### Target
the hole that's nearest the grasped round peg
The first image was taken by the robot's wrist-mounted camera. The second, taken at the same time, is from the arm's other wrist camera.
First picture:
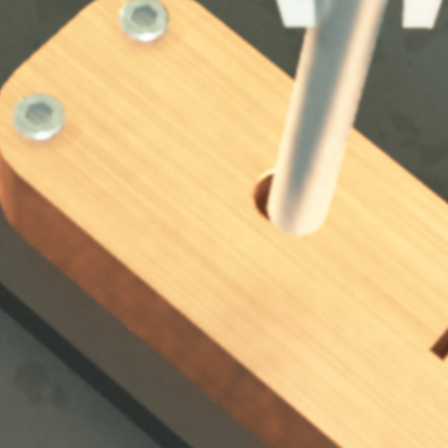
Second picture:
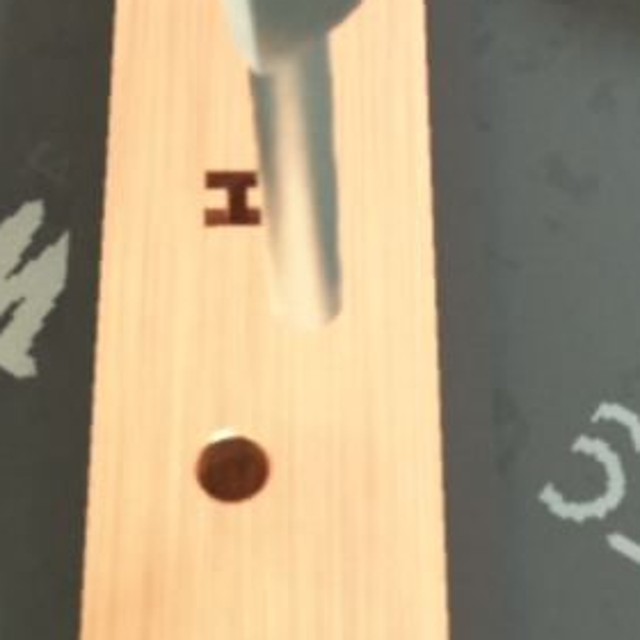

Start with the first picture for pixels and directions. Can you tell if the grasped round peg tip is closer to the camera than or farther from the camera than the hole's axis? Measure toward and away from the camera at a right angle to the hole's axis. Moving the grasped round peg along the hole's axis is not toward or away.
Closer
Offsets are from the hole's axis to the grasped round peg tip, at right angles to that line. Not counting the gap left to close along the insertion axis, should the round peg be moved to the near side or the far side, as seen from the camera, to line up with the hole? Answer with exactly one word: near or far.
far
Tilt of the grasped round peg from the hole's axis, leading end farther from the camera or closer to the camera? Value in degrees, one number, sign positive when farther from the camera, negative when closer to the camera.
-1
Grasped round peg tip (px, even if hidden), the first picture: (296, 211)
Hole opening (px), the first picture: (282, 196)
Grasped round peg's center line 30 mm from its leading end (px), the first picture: (336, 56)
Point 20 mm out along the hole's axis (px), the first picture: (302, 108)
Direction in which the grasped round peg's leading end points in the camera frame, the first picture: [-0.18, 0.50, 0.85]
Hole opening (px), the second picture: (232, 467)
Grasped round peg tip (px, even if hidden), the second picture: (307, 302)
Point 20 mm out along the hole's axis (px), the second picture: (217, 333)
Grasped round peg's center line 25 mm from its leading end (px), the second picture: (292, 102)
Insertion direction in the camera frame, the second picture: [-0.01, 0.61, 0.79]
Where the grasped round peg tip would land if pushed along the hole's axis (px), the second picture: (313, 402)
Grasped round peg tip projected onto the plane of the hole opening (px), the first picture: (281, 271)
